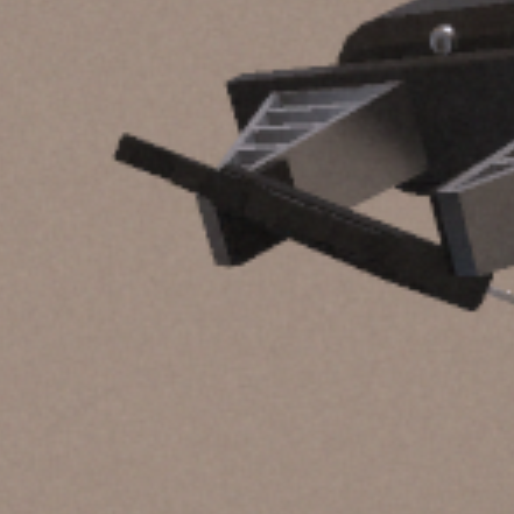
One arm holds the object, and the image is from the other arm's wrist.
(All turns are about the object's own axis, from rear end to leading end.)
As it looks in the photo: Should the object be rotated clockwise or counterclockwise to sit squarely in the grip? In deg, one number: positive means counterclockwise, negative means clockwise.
+15
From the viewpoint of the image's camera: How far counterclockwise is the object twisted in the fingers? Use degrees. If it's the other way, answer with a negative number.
-15
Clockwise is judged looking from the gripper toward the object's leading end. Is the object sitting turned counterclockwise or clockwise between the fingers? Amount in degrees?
15° counterclockwise
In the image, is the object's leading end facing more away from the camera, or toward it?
Toward
